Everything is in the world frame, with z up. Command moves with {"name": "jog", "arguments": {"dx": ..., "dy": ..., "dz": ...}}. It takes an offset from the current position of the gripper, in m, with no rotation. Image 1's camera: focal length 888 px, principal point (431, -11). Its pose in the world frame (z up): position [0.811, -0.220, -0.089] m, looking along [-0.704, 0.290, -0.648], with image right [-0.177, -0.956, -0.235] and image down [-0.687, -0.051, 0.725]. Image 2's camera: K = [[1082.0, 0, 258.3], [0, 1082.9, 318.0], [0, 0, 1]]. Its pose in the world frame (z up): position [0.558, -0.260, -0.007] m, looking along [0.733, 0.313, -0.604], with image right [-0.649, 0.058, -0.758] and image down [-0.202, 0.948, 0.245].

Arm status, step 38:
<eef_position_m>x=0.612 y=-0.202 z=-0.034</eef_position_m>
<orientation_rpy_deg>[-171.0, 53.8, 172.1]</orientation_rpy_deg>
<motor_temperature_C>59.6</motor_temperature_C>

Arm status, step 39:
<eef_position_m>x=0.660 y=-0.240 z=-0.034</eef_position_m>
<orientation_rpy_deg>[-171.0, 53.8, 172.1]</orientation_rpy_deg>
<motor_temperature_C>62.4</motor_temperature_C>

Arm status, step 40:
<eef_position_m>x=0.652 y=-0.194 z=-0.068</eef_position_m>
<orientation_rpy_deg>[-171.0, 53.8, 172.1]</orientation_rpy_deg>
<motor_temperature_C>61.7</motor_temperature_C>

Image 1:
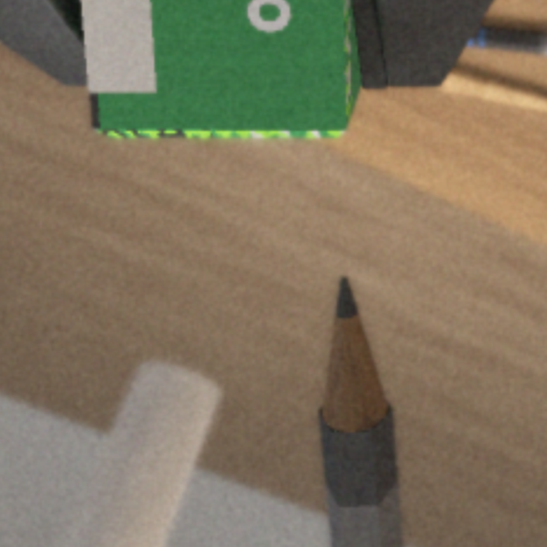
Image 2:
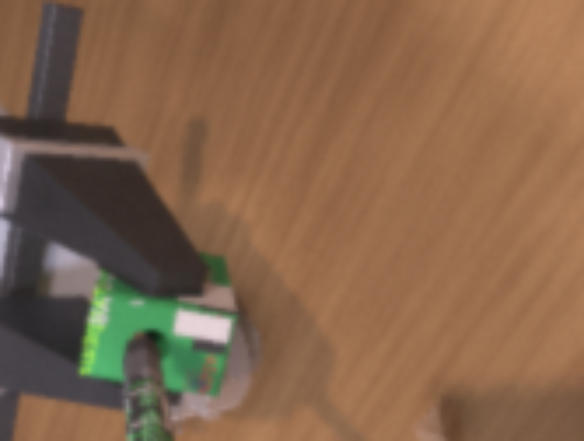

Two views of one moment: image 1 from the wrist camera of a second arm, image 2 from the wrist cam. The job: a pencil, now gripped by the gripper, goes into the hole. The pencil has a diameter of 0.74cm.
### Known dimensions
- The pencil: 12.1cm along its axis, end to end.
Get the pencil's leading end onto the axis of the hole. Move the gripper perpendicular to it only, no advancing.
{"name": "jog", "arguments": {"dx": -0.001, "dy": 0.009, "dz": -0.001}}

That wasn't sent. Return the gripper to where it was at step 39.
{"name": "jog", "arguments": {"dx": 0.008, "dy": -0.046, "dz": 0.034}}
